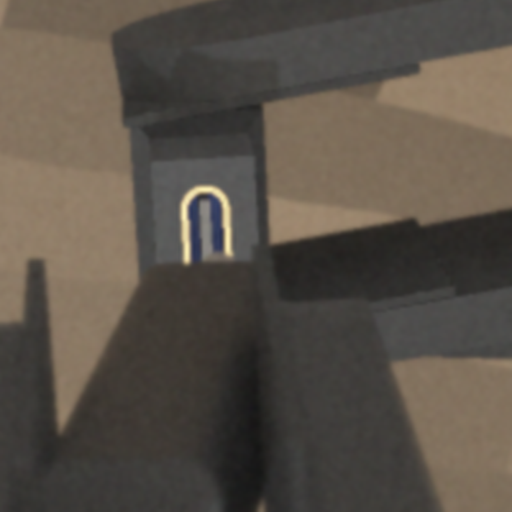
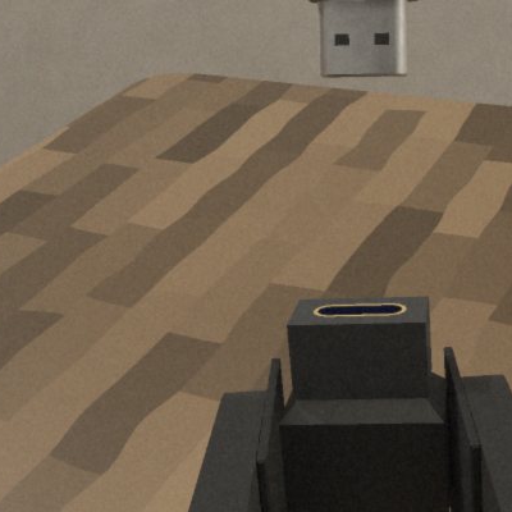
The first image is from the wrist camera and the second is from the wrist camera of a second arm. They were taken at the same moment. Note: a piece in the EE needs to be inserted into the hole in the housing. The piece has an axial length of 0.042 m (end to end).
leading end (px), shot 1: (221, 313)
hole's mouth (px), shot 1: (207, 246)
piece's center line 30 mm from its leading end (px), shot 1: (164, 478)
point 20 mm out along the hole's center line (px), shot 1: (220, 325)
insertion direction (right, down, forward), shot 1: [-0.07, -0.24, 0.97]
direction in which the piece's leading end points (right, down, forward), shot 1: [0.07, -0.22, 0.97]
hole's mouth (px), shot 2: (359, 310)
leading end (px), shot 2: (364, 77)
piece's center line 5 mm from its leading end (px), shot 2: (362, 21)
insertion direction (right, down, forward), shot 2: [0.05, 0.94, 0.33]
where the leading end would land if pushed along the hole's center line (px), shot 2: (377, 310)
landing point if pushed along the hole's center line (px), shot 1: (206, 223)
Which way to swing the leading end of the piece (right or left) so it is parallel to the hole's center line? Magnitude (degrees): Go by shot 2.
right, 2°
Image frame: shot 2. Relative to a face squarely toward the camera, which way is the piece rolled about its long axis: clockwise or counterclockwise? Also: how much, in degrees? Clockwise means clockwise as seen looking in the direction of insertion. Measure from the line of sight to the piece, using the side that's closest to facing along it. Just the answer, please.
clockwise, 6°
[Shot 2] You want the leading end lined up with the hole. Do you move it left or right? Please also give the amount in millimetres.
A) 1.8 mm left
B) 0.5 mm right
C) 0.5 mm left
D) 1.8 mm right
A
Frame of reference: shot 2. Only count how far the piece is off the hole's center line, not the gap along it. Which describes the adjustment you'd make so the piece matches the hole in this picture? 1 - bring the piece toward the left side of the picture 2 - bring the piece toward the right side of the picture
1
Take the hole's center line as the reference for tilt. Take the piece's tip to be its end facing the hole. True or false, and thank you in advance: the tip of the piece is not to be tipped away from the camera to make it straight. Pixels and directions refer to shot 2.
False
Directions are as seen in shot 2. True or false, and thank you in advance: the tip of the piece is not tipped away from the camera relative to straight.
True
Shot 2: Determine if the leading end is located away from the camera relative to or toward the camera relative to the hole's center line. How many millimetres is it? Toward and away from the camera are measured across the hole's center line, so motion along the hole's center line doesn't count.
toward, 0.2 mm
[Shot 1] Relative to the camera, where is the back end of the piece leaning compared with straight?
Toward the camera
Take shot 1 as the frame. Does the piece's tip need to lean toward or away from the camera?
It needs to lean toward the camera.
